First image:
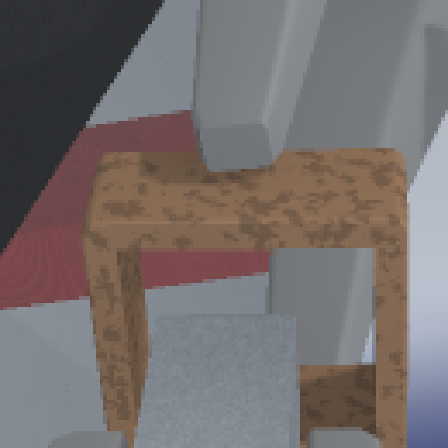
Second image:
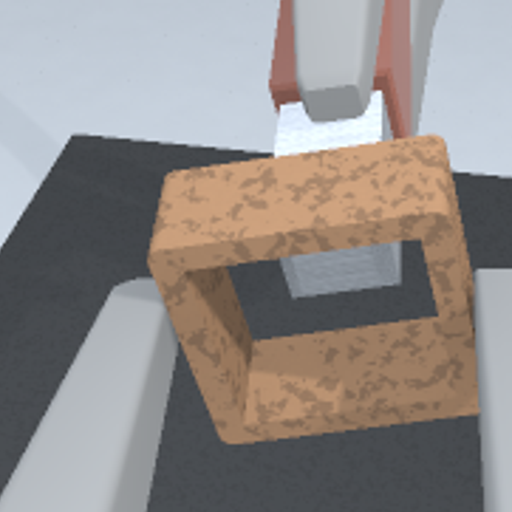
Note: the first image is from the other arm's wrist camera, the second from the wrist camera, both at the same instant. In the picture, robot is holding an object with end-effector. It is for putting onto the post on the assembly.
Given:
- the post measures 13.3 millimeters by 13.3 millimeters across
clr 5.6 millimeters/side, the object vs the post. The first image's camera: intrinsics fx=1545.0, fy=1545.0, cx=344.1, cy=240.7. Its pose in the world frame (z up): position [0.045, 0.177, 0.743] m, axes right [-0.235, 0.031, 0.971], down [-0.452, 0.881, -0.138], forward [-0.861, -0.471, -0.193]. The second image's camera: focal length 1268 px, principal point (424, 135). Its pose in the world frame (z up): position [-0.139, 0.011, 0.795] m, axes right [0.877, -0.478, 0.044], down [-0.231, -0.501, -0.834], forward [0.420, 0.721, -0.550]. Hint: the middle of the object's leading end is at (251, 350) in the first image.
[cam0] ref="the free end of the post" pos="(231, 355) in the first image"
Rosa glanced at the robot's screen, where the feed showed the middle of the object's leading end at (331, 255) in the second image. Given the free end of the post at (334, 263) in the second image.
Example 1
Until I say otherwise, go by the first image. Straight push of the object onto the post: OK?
Yes. It's lined up and straight, so push it straight on.
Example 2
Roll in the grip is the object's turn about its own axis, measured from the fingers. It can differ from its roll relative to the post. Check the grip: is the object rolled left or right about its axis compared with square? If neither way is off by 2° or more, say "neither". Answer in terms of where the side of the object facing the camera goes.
right
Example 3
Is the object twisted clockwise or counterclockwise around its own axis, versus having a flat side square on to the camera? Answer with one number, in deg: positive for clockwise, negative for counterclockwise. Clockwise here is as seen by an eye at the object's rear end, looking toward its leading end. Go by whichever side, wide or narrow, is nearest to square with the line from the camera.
7
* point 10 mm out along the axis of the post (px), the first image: (237, 296)
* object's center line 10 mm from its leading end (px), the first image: (256, 290)
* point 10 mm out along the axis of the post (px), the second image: (330, 326)
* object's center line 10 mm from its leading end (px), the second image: (327, 318)
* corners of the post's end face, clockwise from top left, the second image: (285, 239), (365, 228), (380, 286), (303, 296)
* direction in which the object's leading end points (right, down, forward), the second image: [-0.02, -0.61, 0.79]
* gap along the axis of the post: 0.7 mm
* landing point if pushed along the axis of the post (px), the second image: (331, 251)
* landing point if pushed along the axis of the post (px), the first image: (251, 354)
